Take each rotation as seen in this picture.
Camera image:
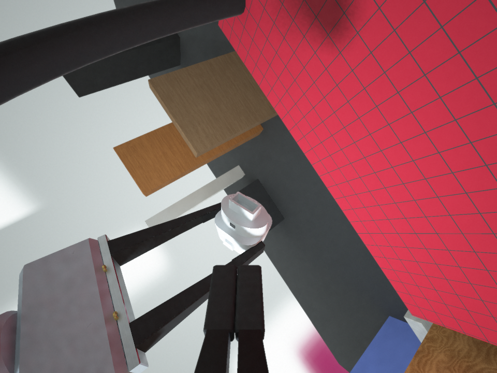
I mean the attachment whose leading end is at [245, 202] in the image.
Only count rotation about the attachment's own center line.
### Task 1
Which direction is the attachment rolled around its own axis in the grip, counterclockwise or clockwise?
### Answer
Counterclockwise

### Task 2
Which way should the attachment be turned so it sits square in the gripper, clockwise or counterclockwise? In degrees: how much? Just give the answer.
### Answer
17 degrees clockwise
